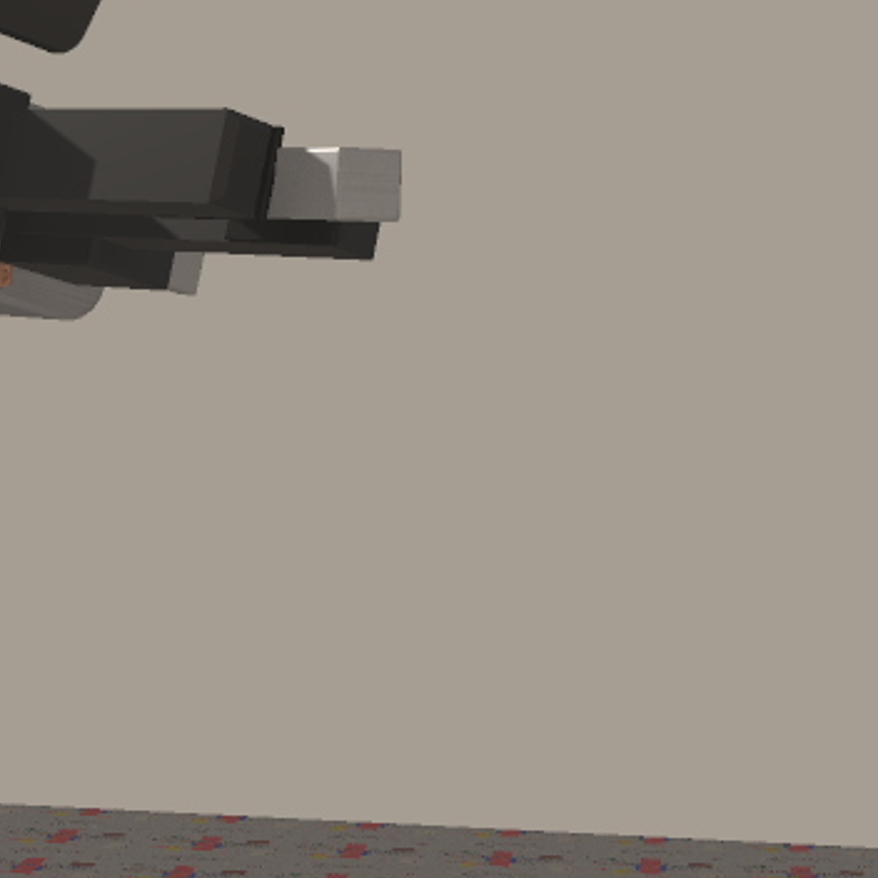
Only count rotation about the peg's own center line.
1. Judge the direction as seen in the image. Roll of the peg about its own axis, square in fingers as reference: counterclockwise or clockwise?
Counterclockwise

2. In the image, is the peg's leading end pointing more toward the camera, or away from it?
Toward
